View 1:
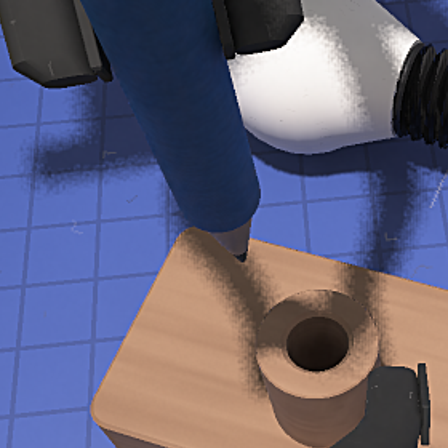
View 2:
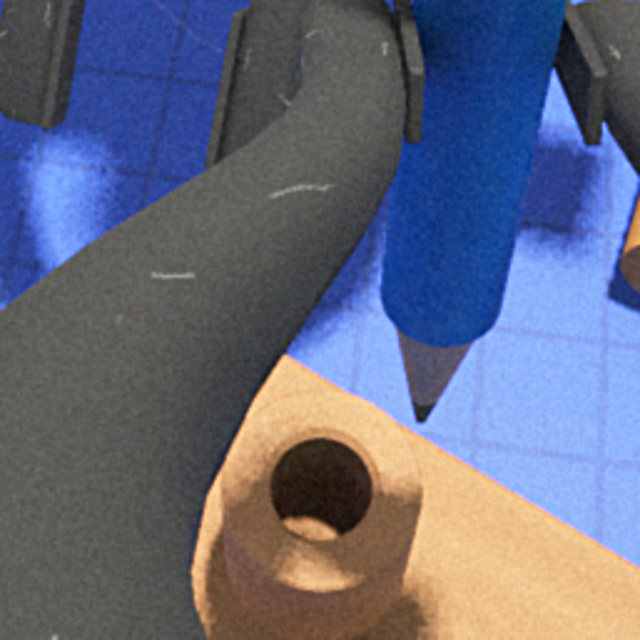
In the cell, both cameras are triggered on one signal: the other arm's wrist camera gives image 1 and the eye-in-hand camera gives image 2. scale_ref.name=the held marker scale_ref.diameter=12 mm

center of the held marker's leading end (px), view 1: [242, 259]
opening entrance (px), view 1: [317, 341]
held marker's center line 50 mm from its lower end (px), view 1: [175, 75]
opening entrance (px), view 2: [321, 485]
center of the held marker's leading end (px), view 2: [420, 419]
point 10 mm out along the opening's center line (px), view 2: [323, 458]
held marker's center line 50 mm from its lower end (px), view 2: [472, 103]
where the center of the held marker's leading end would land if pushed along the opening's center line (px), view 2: [402, 504]
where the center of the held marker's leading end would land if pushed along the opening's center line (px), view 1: [266, 342]
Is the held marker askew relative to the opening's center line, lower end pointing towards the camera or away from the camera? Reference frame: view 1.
away
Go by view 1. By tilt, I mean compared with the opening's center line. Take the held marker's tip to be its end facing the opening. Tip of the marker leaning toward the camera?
No
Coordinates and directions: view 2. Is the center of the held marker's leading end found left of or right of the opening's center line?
right
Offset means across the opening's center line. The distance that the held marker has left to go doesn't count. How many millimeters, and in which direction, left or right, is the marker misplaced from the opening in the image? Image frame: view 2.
10.2 mm, right
